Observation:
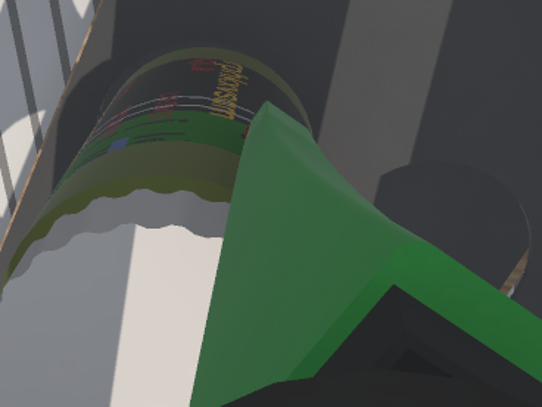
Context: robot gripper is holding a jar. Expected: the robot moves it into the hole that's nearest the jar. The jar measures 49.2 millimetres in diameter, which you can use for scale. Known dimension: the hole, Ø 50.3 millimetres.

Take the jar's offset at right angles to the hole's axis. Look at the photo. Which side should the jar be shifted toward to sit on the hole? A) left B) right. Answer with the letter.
A
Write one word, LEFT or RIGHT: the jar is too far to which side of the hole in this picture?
RIGHT
